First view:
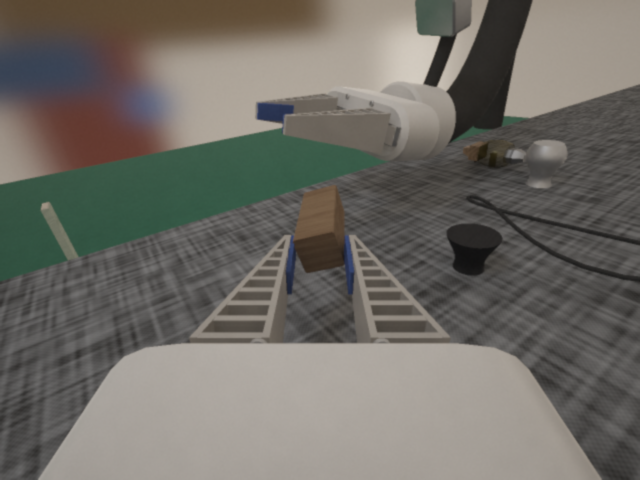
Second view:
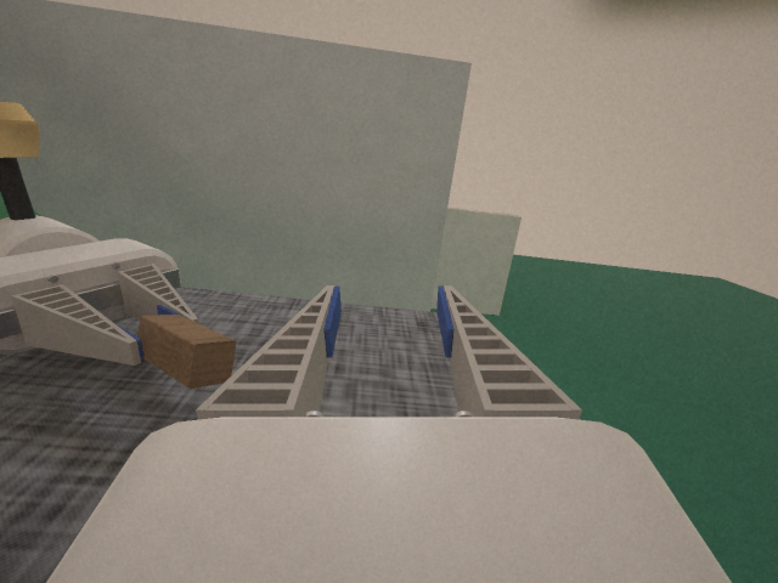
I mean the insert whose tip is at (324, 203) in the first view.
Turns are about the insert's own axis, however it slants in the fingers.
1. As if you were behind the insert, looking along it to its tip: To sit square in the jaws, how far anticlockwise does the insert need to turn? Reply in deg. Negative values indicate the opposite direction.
-17

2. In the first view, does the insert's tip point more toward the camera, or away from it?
Away

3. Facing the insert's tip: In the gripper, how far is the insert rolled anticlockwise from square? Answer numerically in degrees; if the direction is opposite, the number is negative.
-17

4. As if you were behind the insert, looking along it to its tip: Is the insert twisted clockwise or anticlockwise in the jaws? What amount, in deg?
Anticlockwise, 17 degrees

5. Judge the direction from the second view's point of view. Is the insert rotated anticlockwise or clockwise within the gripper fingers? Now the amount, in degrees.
Clockwise, 17 degrees
